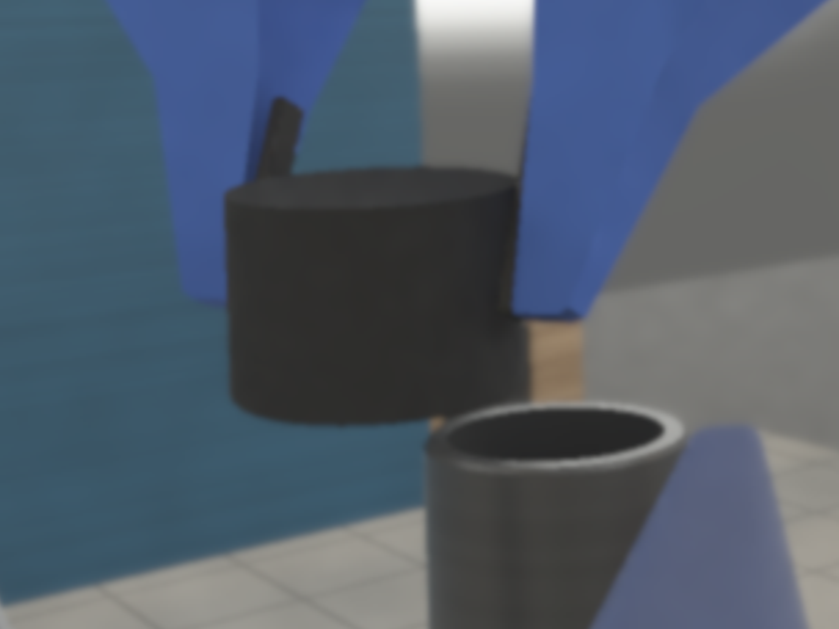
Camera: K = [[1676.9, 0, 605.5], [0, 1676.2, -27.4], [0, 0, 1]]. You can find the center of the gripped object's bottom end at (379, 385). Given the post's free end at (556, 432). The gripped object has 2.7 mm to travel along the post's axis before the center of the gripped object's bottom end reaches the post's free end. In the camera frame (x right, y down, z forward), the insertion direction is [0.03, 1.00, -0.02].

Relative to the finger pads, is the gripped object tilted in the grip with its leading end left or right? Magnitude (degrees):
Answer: left, 1.1°

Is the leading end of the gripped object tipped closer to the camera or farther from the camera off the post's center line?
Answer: farther

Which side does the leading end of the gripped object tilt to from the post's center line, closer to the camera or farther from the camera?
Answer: farther

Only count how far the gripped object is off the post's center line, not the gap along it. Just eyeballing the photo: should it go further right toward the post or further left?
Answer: It should go further right.

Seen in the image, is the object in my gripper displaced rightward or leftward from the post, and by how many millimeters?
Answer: Leftward, 16 mm

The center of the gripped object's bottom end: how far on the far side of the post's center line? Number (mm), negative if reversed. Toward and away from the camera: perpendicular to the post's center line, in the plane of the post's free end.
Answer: +11

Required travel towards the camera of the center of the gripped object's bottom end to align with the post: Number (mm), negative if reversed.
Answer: +11

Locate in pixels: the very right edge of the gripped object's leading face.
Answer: (524, 378)

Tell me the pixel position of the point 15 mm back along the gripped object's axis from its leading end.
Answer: (374, 230)

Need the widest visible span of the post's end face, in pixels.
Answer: 256 px

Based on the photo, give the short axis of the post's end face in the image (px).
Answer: 64 px

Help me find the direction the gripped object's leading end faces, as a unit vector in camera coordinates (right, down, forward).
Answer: [0.03, 1.00, 0.02]

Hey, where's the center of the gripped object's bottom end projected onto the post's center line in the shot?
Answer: (555, 402)

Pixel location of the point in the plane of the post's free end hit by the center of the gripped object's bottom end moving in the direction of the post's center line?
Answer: (380, 413)

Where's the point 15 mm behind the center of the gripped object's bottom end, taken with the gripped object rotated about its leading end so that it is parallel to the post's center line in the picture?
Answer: (374, 229)
